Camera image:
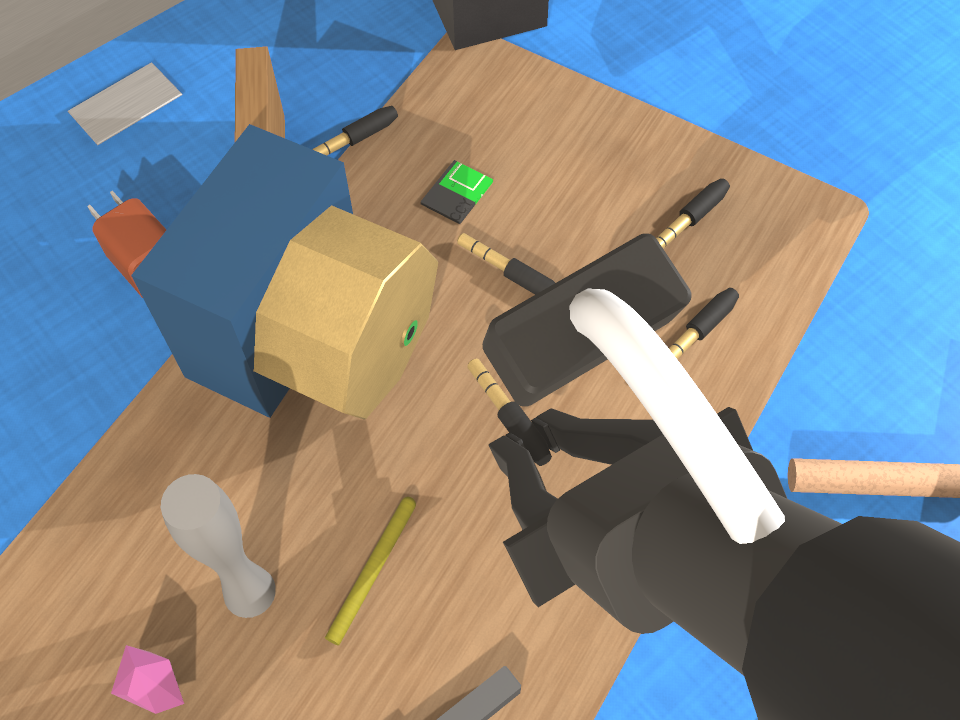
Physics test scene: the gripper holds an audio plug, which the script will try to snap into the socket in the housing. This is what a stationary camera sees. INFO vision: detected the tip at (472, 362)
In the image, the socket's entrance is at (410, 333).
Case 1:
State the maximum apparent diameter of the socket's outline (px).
16 px
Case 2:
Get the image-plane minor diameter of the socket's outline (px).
5 px
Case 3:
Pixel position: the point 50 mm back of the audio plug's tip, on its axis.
(532, 443)
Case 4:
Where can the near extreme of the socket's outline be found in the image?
(408, 332)
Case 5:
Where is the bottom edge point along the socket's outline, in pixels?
(407, 340)
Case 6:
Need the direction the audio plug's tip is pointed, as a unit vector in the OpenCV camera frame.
[-0.50, -0.67, 0.54]
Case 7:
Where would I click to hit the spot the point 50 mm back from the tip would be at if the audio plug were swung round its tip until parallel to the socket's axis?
(575, 408)
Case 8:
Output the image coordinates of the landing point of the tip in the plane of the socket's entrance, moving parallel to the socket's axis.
(410, 335)
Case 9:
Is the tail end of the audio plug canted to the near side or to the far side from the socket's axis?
near side
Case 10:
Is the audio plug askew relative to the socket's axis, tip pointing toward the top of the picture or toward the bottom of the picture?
up
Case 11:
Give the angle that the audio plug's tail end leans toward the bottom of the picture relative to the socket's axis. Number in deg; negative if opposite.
24
